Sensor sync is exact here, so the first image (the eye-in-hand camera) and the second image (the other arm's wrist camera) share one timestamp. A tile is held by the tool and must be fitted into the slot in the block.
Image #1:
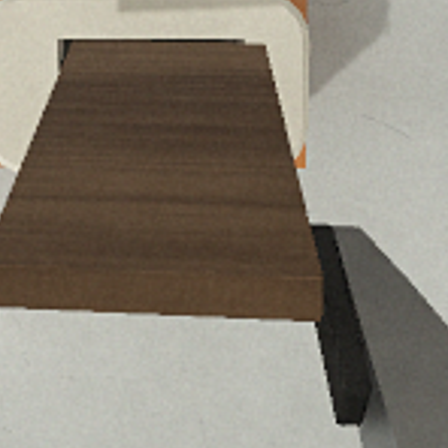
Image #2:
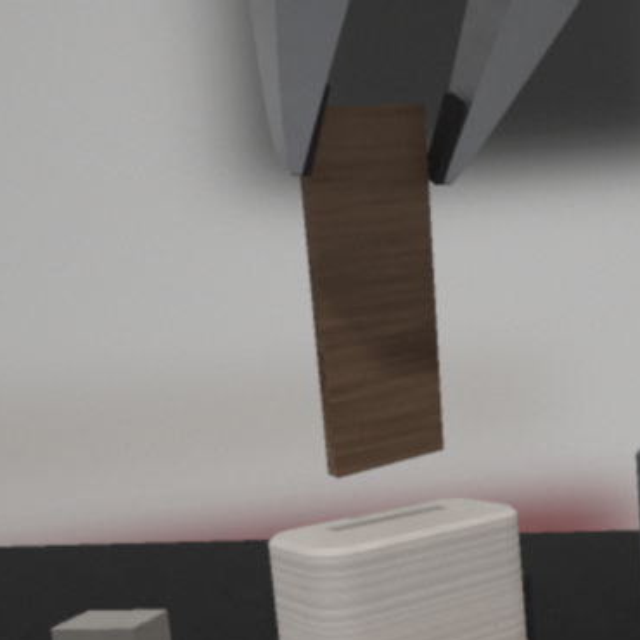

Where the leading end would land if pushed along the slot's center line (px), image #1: [163, 46]
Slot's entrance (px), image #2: [388, 517]
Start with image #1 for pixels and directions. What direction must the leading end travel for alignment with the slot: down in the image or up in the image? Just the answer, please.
Down
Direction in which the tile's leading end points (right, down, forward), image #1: [0.11, -0.21, 0.97]
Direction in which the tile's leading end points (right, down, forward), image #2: [0.03, 0.95, 0.32]
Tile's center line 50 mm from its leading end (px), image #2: [371, 241]
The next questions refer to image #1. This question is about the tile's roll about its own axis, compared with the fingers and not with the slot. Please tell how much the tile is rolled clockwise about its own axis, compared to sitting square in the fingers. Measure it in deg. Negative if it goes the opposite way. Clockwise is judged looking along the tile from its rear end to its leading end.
-1
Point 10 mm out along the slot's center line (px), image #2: [384, 475]
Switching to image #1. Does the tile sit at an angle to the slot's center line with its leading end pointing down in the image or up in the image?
Up
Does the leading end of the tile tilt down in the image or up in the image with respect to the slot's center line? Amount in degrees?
Up, 9°
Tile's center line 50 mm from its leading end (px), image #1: [158, 174]
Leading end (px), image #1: [168, 54]
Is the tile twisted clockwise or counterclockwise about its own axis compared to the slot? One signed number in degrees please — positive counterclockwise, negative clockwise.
0
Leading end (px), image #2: [387, 461]
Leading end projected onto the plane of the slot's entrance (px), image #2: [392, 515]
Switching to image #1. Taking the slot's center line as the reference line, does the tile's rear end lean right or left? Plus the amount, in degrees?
Left, 5°
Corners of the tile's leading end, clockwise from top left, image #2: [328, 474], [433, 446], [443, 450], [337, 478]
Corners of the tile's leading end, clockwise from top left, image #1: [73, 39], [265, 43], [264, 69], [73, 65]
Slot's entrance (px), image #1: [150, 55]
